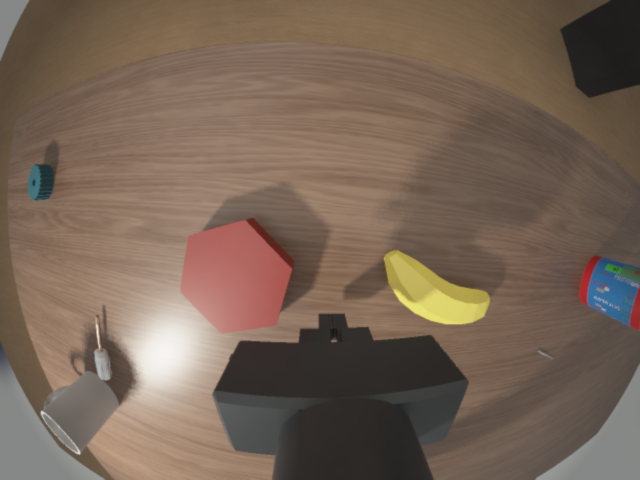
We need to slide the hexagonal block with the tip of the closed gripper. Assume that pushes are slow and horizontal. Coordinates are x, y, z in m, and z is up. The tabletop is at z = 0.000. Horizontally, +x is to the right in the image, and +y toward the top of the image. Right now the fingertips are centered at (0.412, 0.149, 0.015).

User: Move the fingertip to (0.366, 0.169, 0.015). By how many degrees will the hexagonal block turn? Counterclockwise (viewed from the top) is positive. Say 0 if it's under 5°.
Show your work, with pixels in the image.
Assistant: The push goes from (331, 319) to (267, 294).
In the image, it goes mostly left.
The center of mass is at (235, 277).
The push's line passes through the center of mass.
Pushing left, through the center of mass, slides it with almost no turn.
Answer: 0

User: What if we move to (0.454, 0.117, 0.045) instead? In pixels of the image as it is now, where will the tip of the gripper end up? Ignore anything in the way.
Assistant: (392, 374)
